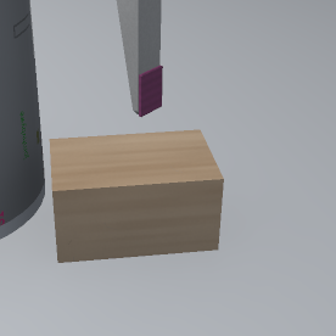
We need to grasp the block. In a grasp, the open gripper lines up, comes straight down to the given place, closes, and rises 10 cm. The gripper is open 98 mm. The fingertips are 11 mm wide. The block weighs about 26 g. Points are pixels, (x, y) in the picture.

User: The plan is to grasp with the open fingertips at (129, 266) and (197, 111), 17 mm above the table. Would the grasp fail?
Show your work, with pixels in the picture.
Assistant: Way in: clear.
The fingers overlap it by 9 mm from their tips.
Width at the pads: 39 mm
Once gripped, the pads press on it about 15° from head-on.
Weight: about 26 g
Center of mass: (132, 193), 11 mm horizontally from the middle of where it's gripped
The pads can hold that.
Answer: No
